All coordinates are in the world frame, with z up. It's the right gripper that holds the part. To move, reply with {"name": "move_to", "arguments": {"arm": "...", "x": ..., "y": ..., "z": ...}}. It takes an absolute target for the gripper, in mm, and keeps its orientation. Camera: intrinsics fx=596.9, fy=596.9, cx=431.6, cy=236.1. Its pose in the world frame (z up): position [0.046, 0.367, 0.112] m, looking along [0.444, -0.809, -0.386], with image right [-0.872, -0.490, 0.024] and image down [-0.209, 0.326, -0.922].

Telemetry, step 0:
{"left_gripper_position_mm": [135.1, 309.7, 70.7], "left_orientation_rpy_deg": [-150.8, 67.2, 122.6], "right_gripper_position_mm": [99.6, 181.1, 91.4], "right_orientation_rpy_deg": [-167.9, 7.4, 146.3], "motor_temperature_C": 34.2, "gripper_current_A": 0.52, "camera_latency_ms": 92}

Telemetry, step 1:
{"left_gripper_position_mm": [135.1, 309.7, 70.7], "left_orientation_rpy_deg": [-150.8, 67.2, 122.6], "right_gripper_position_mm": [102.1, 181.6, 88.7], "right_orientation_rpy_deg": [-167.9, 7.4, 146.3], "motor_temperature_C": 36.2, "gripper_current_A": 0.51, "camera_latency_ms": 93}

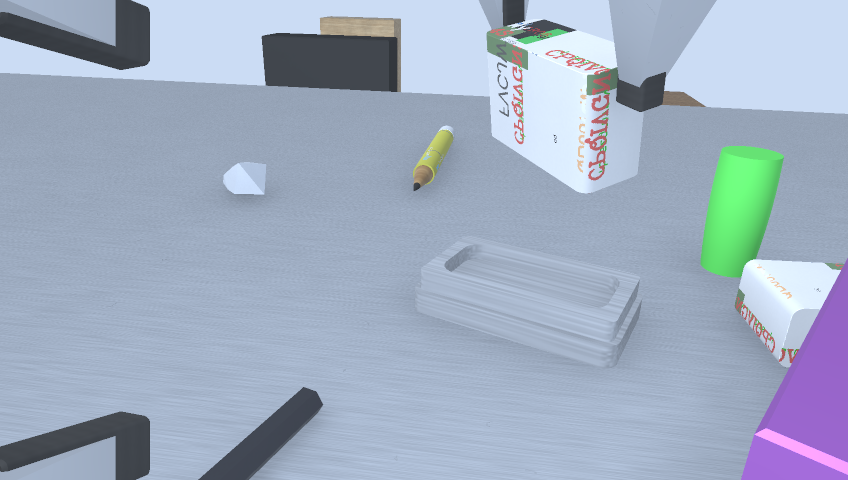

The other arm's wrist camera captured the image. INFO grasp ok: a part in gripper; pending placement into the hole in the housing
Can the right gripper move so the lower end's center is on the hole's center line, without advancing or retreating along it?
{"name": "move_to", "arguments": {"arm": "right", "x": 107.8, "y": 182.0, "z": 88.7}}
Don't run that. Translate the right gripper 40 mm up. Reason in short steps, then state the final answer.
Now at [102.1, 181.6, 88.7]
Move by [0.0, 0.0, 40.0]
x: 102.1 + 0.0 = 102.1
y: 181.6 + 0.0 = 181.6
z: 88.7 + 40.0 = 128.7
Answer: {"name": "move_to", "arguments": {"arm": "right", "x": 102.1, "y": 181.6, "z": 128.7}}
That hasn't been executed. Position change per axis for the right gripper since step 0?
[2.5, 0.5, -2.7]
